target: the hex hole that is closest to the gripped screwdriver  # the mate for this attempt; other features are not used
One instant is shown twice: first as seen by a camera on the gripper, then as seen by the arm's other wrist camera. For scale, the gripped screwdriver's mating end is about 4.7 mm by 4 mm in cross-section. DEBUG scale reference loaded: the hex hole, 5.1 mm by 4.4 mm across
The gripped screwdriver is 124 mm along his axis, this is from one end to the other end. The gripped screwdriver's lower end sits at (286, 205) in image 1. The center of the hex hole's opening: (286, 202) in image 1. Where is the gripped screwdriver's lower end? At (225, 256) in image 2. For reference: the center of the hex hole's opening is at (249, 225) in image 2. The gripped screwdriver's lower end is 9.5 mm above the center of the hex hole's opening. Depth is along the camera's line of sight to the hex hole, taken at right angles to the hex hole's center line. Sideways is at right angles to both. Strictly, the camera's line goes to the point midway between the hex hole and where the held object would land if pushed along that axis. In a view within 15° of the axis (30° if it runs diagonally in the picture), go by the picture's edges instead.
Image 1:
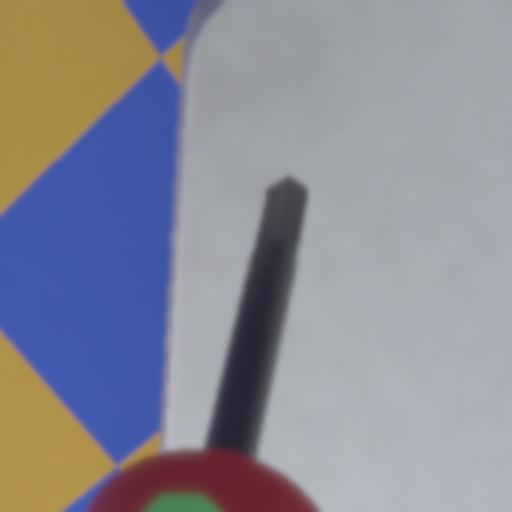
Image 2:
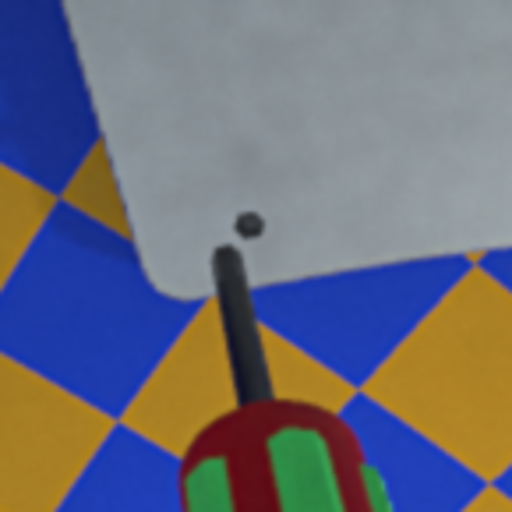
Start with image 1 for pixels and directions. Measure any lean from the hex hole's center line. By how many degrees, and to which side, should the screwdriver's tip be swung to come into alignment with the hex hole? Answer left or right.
14 degrees, left
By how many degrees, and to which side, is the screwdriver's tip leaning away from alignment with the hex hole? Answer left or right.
14 degrees, right
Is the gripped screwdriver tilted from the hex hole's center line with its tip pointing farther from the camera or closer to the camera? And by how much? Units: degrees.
closer, 4 deg
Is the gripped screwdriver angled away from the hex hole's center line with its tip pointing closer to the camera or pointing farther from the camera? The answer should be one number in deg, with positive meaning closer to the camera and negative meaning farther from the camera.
4
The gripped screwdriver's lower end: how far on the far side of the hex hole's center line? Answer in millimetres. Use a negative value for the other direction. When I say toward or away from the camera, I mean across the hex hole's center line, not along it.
-3.2
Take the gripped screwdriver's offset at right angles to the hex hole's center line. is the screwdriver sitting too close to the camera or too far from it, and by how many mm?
too close to the camera, 3.2 mm
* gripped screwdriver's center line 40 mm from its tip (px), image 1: (227, 463)
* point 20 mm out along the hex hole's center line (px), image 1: (307, 282)
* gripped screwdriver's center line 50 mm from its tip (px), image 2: (268, 459)
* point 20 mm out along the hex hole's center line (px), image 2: (235, 267)
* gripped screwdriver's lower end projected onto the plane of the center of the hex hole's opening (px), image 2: (232, 236)
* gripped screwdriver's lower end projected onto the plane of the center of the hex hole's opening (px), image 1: (276, 169)
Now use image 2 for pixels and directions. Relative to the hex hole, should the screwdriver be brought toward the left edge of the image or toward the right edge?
It should be brought toward the right edge.
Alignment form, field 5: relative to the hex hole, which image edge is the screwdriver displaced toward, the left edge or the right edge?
Left edge
